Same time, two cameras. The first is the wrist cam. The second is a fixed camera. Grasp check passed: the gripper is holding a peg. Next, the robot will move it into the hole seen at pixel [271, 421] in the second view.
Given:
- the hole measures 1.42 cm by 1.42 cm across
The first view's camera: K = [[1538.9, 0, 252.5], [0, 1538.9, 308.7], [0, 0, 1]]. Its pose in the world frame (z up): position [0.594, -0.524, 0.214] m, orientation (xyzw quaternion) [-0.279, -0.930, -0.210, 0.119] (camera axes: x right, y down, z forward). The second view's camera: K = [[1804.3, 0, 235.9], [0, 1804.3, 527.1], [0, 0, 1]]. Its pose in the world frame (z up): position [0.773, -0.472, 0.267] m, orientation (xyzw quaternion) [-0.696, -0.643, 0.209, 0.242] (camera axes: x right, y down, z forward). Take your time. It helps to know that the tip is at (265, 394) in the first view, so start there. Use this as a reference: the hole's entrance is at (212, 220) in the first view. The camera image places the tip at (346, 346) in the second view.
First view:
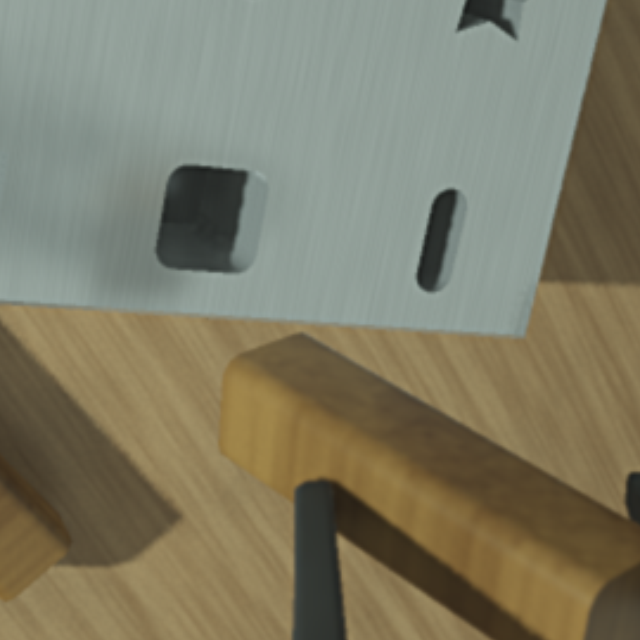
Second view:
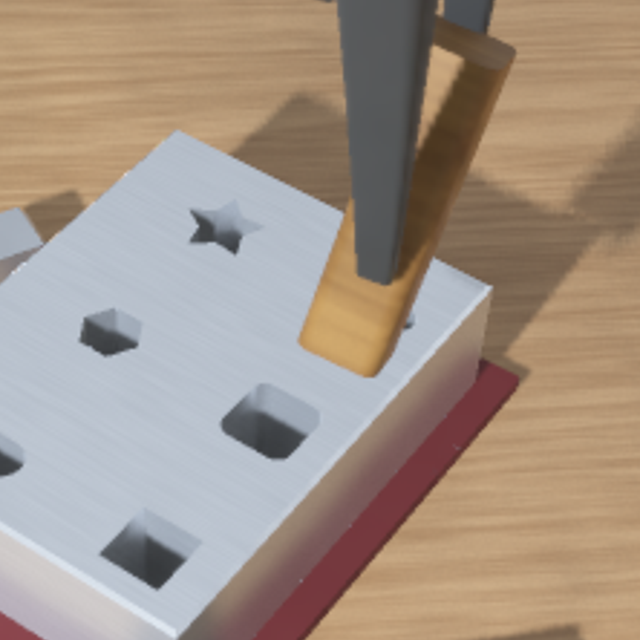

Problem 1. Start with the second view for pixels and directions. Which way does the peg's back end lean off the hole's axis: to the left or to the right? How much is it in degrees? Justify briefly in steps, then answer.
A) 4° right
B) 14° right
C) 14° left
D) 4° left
Tip at (346, 346)
50 mm back along its center line: (460, 54)
If it were straight, that would be at (371, 93)
The difference has a component of 89.6 px to the right
At about 7.2 px/mm, that's 89.6 / 7.2 = 12.4 mm
Its back end leans asin(12.4 / 50) = 14° that way, so its tip points to the left
So: B
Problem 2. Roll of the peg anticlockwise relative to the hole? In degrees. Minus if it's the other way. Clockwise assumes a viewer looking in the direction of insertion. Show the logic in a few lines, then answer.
Across its tip, its midline runs from (307, 327) to (385, 364)
Matched to the hole, that would run from (310, 325) to (382, 367)
So it's rolled about 11° anticlockwise
So: +11
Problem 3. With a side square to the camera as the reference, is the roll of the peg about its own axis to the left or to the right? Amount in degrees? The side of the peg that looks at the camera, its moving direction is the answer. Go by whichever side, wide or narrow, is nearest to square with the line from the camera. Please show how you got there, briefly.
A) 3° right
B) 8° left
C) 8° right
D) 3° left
Across its tip, its midline runs from (307, 327) to (385, 364)
Square to the camera, that would run from (305, 330) to (386, 362)
So it's rolled about 8° to the left
So: B
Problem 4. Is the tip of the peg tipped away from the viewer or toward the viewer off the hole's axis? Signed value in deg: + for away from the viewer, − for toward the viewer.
-18
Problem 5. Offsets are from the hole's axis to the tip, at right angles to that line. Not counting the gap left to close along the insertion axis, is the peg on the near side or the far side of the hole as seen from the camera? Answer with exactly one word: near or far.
near
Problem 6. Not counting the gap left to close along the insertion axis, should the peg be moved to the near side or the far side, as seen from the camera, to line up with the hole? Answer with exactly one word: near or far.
far
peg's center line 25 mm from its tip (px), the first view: (420, 492)
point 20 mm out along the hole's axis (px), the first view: (265, 265)
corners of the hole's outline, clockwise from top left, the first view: (170, 162), (272, 172), (252, 275), (152, 267)
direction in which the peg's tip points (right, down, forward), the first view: [-0.65, -0.38, 0.65]
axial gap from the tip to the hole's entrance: 27.7 mm
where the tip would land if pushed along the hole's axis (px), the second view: (334, 457)
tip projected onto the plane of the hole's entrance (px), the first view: (193, 316)
